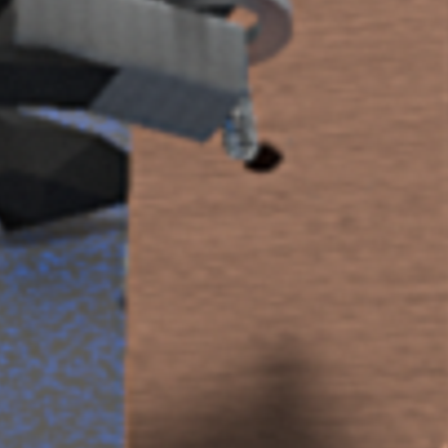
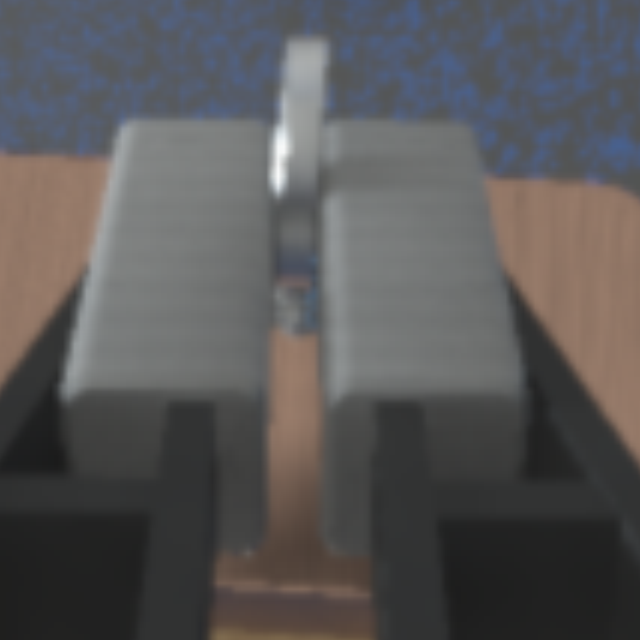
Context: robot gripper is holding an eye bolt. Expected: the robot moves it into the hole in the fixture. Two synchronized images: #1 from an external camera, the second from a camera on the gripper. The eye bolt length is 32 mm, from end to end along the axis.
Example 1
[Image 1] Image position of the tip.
(240, 146)
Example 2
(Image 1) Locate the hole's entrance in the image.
(262, 157)
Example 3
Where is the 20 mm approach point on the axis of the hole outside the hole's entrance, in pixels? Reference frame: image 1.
(241, 54)
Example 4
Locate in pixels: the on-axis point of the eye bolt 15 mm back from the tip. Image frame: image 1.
(229, 69)
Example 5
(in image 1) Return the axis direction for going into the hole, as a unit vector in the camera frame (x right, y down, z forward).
[0.13, 0.60, 0.79]
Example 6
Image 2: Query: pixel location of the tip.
(298, 315)
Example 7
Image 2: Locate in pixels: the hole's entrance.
(149, 393)
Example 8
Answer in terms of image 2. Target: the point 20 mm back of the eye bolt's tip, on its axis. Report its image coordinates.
(300, 194)
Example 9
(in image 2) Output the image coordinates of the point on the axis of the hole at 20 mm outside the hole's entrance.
(122, 309)
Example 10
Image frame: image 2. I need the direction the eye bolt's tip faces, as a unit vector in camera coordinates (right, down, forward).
[0.00, 0.54, 0.84]
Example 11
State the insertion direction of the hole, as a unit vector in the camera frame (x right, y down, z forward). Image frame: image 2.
[0.03, 0.51, 0.86]
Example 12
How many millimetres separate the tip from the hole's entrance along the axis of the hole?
20.4 mm
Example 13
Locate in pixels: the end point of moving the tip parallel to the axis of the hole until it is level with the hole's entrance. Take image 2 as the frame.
(304, 400)
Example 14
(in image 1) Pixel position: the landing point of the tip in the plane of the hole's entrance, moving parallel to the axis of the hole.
(263, 250)
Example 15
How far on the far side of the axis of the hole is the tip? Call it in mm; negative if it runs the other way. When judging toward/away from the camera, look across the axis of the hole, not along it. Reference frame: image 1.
-13.3
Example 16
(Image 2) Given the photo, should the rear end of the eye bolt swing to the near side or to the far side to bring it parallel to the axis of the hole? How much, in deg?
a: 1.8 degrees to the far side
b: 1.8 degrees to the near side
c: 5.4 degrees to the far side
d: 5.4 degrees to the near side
b
